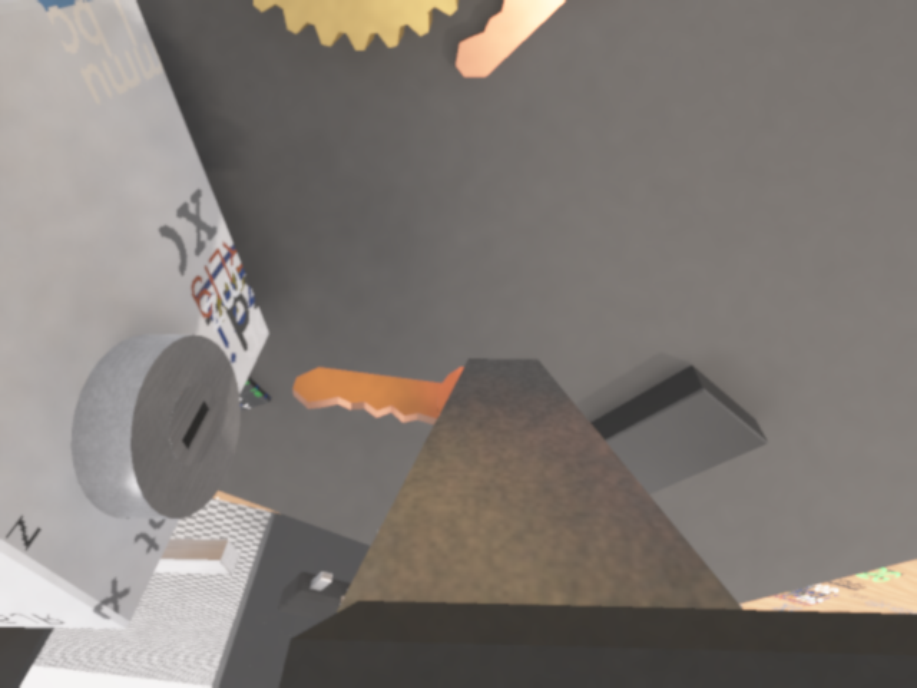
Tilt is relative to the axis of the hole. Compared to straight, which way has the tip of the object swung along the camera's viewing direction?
Toward the camera
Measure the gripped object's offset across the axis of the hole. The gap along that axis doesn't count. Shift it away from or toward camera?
Away
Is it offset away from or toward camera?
Toward
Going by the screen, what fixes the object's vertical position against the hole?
Bring it lower
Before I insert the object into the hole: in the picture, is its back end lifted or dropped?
Dropped
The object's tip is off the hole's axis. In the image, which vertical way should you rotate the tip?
Down
